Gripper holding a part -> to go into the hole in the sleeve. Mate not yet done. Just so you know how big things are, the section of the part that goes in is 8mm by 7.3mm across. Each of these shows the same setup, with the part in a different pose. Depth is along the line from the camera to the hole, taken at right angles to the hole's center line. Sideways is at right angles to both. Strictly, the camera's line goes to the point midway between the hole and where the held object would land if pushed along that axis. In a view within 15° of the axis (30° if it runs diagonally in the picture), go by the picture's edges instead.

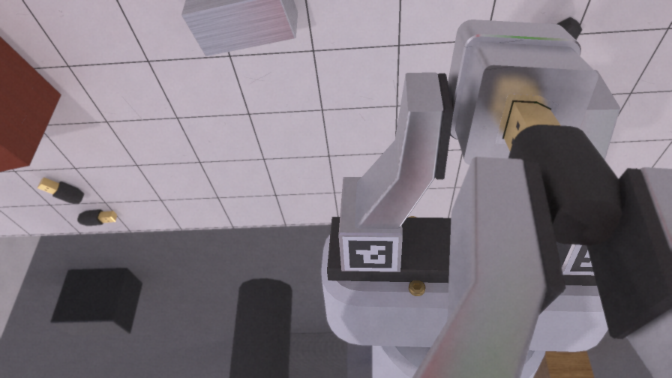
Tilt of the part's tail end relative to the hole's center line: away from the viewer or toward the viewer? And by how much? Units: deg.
0.0 deg

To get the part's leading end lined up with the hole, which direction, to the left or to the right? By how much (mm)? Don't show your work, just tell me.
0 mm

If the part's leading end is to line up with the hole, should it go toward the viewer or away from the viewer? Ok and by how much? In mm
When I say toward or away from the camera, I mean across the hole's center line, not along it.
0 mm

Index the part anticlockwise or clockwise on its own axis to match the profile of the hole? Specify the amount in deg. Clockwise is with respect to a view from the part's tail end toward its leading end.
0.0 deg

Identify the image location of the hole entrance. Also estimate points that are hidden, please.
(527, 121)

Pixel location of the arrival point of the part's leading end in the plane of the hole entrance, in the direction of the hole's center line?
(527, 121)

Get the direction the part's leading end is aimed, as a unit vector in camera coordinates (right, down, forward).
[0.06, -0.57, 0.82]

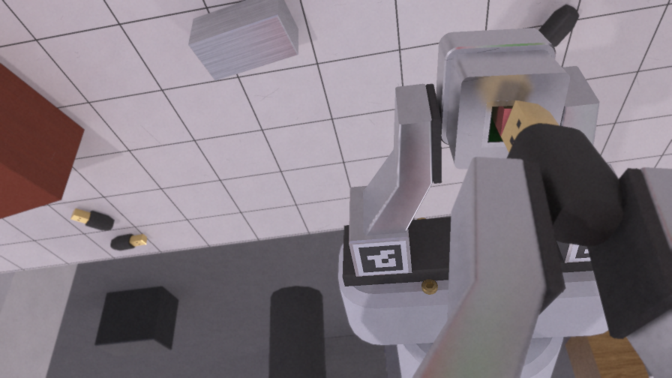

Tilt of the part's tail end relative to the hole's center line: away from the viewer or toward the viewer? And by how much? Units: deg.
0.0 deg

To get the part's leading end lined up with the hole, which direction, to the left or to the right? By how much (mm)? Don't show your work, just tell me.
left, 3 mm

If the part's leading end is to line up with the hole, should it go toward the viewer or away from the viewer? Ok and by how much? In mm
away, 2 mm

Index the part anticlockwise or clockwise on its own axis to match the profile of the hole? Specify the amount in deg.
anticlockwise, 12.8 deg

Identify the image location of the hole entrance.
(508, 124)

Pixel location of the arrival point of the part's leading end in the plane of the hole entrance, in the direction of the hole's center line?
(518, 109)

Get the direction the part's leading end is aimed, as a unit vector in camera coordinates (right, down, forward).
[0.04, -0.58, 0.82]

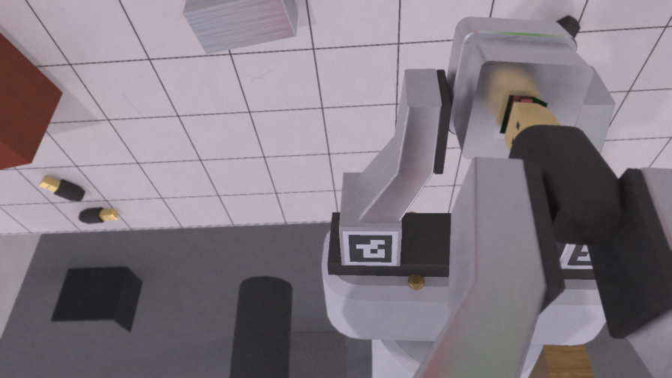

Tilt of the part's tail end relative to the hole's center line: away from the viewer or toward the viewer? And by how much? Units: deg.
toward, 0.1 deg

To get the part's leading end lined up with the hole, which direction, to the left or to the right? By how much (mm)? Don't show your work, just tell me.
0 mm

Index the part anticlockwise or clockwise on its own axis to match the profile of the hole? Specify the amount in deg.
0.0 deg

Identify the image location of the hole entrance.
(523, 115)

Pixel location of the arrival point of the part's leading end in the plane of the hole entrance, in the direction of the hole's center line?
(524, 115)

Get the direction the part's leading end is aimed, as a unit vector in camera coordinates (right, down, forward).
[0.06, -0.57, 0.82]

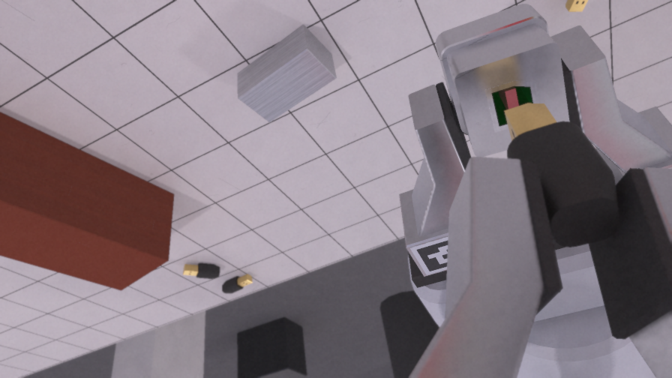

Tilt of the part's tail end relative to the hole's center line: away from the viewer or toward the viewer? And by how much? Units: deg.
0.0 deg

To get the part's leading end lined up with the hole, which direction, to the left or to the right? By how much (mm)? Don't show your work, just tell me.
left, 1 mm

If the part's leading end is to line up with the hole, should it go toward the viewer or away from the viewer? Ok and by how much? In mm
away, 1 mm

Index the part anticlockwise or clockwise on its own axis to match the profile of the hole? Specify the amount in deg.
clockwise, 1.3 deg

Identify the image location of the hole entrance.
(513, 104)

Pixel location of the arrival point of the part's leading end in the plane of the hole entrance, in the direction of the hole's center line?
(514, 98)

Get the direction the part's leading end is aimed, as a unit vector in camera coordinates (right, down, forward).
[0.06, -0.57, 0.82]

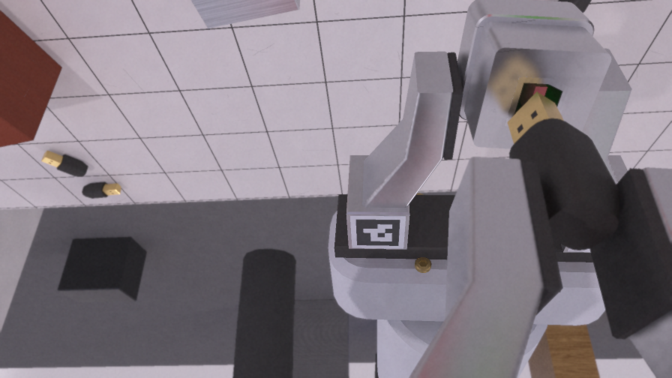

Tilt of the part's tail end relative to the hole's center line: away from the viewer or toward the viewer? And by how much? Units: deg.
toward, 2.2 deg

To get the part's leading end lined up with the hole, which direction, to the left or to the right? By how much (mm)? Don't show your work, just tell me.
right, 1 mm

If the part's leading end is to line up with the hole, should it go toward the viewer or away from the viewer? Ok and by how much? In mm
toward, 1 mm

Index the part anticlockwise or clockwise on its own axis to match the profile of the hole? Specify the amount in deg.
anticlockwise, 27.9 deg

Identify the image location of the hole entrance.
(537, 103)

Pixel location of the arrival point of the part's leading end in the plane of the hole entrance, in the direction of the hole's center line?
(533, 110)

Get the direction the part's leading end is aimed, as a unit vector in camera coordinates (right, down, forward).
[0.12, -0.62, 0.78]

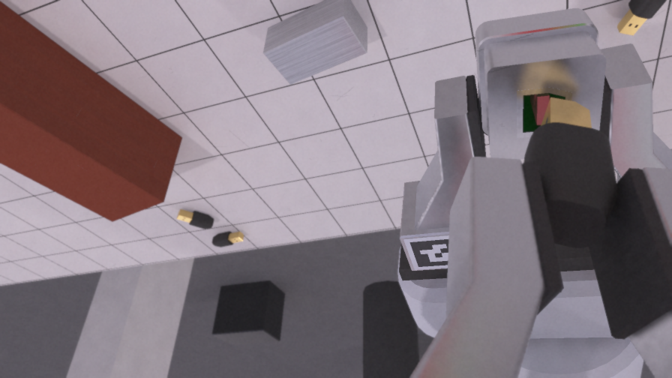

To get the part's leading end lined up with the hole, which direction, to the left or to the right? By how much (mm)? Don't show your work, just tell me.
left, 3 mm

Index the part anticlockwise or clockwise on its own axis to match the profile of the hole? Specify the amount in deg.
anticlockwise, 14.4 deg

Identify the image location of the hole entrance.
(543, 112)

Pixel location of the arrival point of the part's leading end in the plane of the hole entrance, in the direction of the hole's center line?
(560, 108)

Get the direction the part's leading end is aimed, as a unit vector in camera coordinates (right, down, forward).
[0.33, -0.59, 0.74]

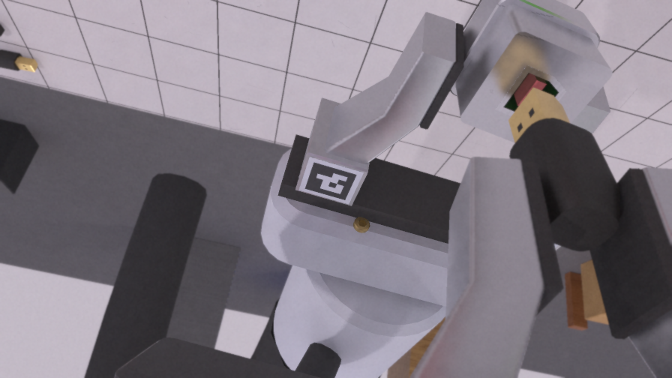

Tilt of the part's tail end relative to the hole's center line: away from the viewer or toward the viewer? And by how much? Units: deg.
0.0 deg

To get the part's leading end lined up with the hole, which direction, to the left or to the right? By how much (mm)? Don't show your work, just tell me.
0 mm

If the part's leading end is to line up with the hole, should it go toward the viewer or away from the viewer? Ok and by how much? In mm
0 mm

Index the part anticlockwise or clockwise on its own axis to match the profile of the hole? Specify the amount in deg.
0.0 deg

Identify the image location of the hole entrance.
(532, 97)

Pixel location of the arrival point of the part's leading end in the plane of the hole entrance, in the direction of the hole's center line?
(531, 96)

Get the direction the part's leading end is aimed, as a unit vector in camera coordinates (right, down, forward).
[0.10, -0.67, 0.74]

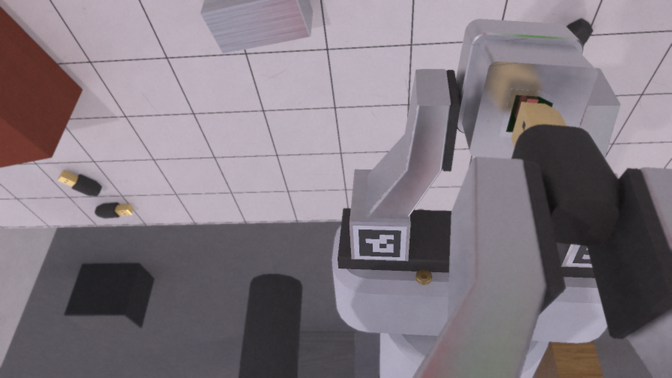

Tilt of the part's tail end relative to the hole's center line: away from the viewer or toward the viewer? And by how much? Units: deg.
toward, 1.1 deg

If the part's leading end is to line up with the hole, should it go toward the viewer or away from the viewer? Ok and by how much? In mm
away, 2 mm

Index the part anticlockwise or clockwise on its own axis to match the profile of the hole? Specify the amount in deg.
0.0 deg

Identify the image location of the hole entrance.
(529, 115)

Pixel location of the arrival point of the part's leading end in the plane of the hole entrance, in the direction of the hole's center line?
(527, 108)

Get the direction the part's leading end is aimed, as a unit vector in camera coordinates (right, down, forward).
[0.12, -0.57, 0.81]
